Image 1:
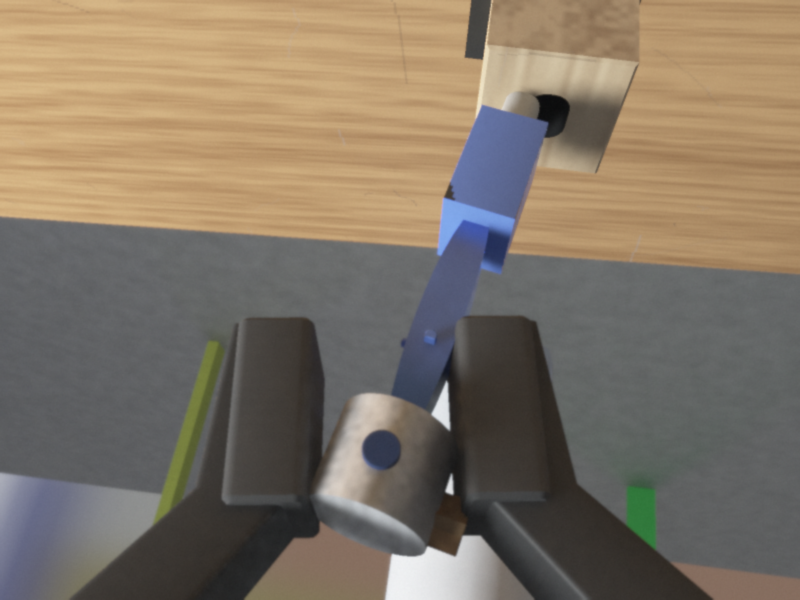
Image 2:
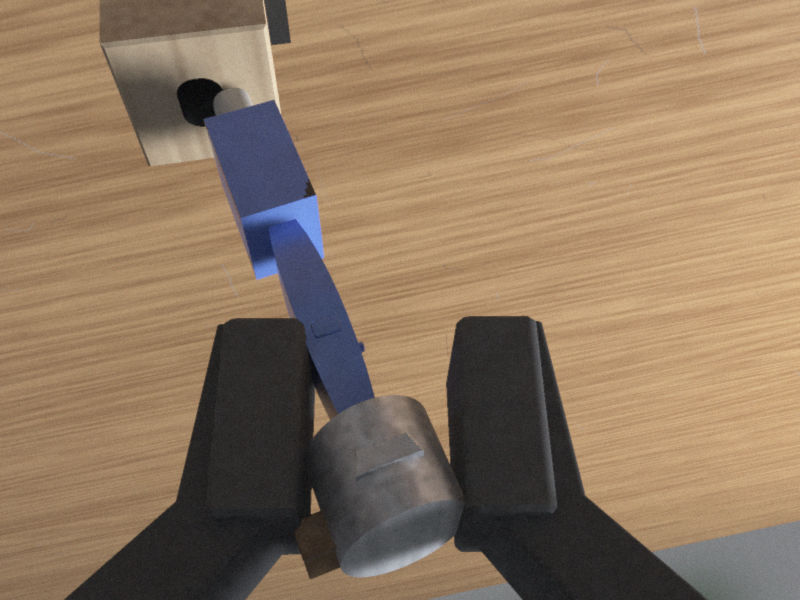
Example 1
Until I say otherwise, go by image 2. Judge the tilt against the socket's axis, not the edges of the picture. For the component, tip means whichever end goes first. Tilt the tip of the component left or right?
Right

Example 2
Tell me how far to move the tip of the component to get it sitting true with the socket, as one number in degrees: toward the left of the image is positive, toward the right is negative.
-11°

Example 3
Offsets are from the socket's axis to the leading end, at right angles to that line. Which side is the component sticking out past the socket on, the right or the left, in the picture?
right

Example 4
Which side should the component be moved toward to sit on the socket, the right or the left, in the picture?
left

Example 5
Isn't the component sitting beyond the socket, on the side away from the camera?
Yes

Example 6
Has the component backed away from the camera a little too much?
Yes

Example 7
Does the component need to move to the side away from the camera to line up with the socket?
No

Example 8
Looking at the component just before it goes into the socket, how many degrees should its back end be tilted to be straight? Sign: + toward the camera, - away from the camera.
-2°

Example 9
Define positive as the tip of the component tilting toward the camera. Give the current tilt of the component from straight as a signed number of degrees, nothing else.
-2

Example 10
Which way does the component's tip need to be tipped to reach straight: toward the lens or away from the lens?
Toward the lens, by 2°.
